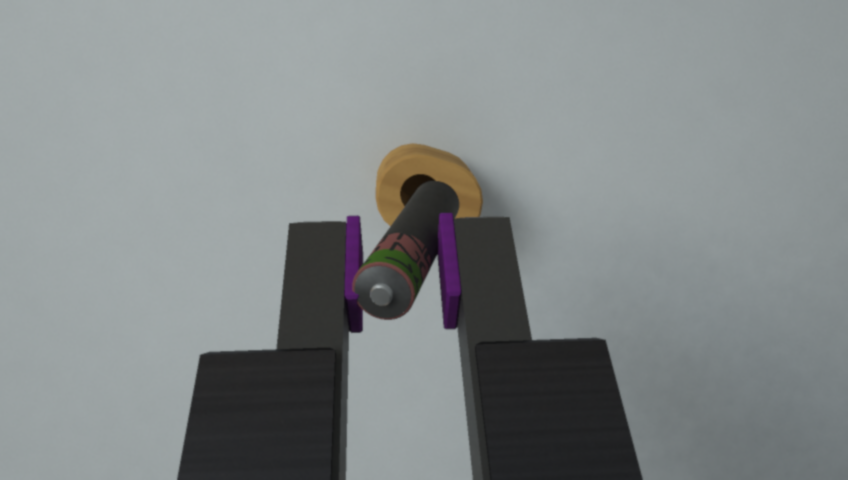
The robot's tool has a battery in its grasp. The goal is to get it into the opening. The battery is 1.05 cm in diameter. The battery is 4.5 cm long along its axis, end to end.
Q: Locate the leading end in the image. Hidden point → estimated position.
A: (436, 202)
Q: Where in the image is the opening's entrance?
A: (420, 193)
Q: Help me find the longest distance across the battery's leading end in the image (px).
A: 45
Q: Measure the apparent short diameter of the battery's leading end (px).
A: 41
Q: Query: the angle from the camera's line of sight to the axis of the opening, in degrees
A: 14
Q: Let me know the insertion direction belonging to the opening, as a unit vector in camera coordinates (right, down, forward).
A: [-0.06, -0.30, 0.95]
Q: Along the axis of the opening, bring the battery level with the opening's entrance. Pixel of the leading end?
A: (425, 169)
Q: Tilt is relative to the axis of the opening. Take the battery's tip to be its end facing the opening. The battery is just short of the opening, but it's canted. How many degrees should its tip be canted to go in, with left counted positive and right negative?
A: +16°
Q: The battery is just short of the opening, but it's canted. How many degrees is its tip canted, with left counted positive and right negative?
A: -16°
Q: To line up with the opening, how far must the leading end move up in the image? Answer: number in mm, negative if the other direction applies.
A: -7.0
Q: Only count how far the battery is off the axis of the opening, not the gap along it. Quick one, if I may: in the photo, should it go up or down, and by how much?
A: Down, 7.0 mm
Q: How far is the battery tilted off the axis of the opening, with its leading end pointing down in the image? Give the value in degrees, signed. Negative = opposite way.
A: -6
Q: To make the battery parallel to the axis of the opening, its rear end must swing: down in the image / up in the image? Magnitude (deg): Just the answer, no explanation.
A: 6° up
